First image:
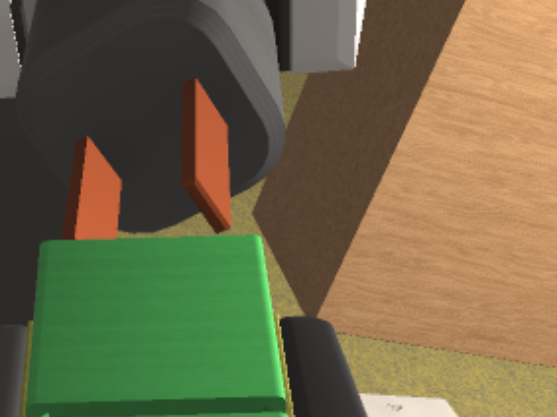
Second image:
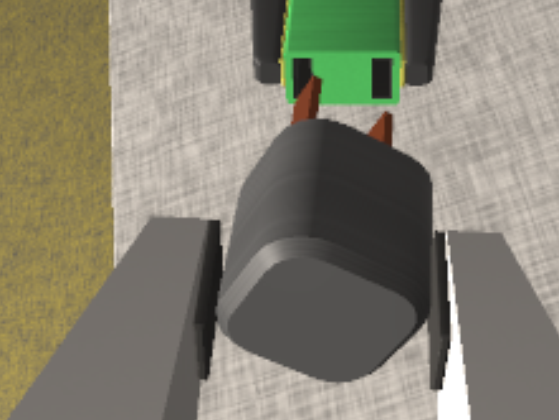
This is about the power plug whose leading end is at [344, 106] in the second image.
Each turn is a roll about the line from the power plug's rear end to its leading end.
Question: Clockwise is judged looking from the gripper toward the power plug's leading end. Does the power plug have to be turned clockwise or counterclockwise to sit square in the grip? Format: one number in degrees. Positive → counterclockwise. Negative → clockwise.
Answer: 27

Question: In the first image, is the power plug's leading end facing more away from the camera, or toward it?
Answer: Toward

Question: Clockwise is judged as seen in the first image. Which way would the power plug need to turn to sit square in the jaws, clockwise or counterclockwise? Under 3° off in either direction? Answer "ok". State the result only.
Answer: Clockwise

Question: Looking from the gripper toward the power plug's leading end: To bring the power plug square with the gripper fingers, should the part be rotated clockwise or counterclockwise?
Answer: Counterclockwise
